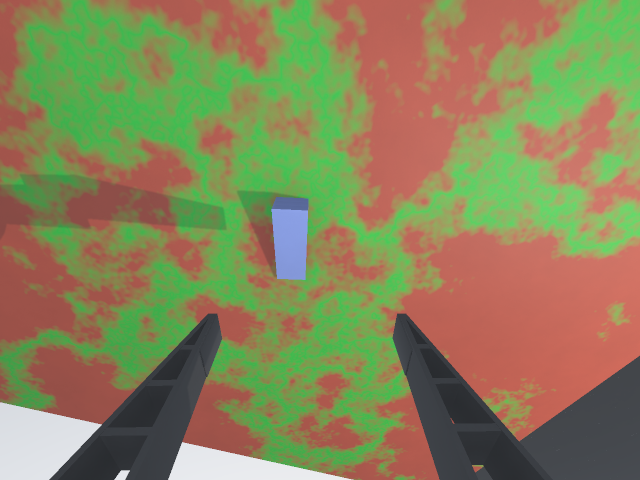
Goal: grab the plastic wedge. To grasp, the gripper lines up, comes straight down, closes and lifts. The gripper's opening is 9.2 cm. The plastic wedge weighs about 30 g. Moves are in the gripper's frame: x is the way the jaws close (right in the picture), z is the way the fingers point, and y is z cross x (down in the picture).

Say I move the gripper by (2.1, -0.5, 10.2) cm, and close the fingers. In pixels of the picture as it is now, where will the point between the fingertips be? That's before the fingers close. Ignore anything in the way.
(334, 234)

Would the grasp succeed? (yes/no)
no

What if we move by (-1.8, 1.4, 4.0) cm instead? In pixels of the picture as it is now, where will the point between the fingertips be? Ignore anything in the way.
(282, 298)

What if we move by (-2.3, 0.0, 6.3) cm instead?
(278, 262)
